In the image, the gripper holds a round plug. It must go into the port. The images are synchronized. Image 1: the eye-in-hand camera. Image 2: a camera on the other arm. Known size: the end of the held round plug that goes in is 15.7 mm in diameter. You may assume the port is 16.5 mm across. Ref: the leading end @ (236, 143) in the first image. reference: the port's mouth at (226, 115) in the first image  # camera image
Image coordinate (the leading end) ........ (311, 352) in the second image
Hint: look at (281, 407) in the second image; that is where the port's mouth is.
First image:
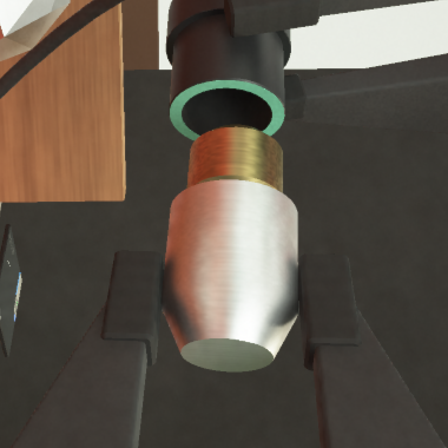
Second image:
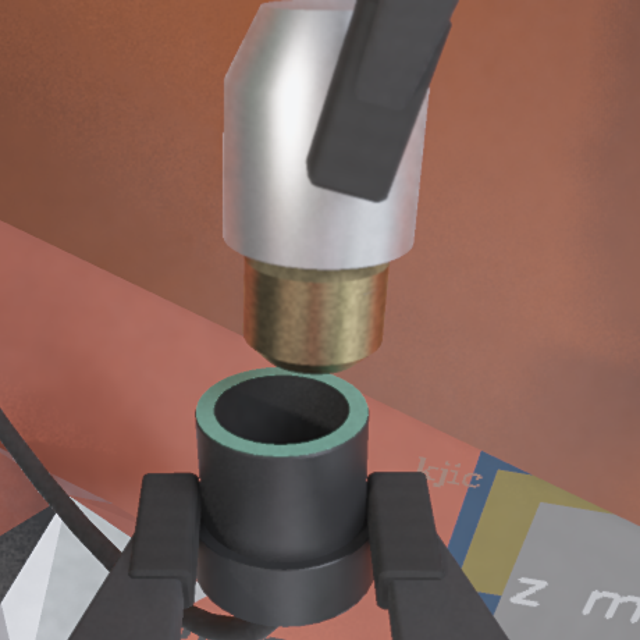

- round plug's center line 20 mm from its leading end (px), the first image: (232, 247)
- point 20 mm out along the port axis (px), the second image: (278, 253)
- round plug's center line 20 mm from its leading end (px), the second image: (320, 181)
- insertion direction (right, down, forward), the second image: [0.05, 0.89, 0.46]
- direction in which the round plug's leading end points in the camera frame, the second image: [0.01, 0.90, 0.43]
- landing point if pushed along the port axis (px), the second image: (311, 415)
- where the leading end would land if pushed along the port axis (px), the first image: (237, 104)
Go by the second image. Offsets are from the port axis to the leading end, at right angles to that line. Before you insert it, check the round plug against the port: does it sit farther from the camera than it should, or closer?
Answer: Closer
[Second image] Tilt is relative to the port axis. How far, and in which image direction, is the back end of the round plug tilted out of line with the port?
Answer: 2.7° to the right
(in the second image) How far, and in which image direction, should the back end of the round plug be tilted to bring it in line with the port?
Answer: 2.7° to the left
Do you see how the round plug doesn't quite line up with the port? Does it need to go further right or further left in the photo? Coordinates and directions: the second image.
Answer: It needs to go further left.
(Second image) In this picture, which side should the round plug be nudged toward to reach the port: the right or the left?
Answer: It should be nudged toward the left.
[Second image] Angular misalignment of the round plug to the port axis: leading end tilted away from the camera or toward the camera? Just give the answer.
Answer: toward
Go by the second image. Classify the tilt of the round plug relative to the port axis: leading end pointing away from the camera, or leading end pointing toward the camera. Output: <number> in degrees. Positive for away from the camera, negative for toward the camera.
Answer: -1.7
